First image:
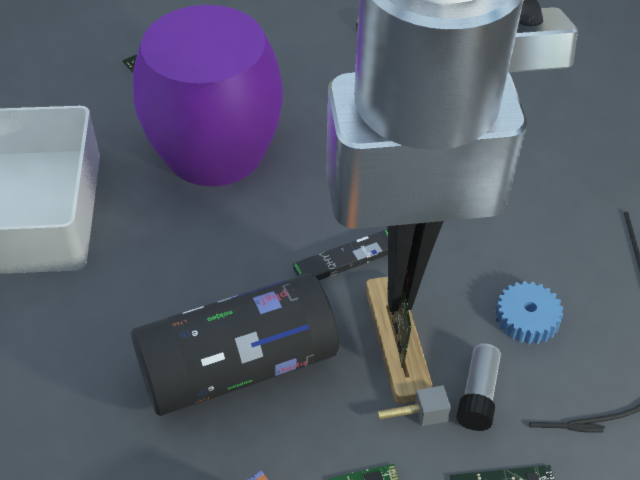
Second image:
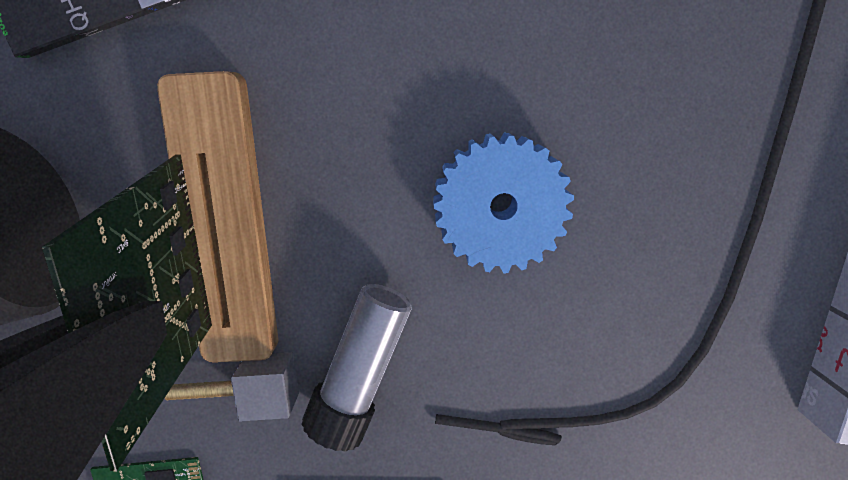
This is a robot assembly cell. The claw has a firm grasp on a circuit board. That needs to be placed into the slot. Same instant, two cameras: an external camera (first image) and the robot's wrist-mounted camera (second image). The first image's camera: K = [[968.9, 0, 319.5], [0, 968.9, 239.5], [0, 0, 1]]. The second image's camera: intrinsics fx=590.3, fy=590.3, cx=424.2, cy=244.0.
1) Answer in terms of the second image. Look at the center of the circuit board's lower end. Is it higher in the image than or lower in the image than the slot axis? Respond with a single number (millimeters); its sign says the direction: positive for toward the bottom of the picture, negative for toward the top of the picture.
-2.6

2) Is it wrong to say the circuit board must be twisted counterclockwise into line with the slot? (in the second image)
No

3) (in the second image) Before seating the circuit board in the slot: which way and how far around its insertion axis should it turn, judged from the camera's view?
counterclockwise 3°

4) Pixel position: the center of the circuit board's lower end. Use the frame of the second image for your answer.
[195, 245]

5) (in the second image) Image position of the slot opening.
[213, 243]

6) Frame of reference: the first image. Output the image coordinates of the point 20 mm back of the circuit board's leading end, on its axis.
[397, 314]

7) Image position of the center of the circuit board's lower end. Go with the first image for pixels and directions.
[395, 327]

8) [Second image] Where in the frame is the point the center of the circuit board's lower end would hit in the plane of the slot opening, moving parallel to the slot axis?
[208, 236]

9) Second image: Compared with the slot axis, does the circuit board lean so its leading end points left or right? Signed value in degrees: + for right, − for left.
+2

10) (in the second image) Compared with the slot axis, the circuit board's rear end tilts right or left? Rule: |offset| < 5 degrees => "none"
none

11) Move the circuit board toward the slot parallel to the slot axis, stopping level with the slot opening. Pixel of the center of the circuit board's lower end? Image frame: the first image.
[394, 337]

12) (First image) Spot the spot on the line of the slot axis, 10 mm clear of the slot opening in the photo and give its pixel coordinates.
[398, 331]

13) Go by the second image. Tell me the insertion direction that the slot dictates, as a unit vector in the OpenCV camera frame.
[0.00, -0.26, 0.97]

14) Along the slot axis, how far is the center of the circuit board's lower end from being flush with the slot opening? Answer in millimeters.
11.5 mm

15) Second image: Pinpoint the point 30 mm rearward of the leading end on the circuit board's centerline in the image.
[152, 292]

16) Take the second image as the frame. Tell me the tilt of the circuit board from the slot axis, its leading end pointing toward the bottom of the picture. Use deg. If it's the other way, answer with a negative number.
-10

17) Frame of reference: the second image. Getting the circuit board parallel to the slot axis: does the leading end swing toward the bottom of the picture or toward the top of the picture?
Down

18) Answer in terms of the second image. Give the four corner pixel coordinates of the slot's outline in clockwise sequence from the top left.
[196, 153], [205, 153], [230, 327], [222, 327]

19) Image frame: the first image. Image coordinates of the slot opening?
[397, 340]
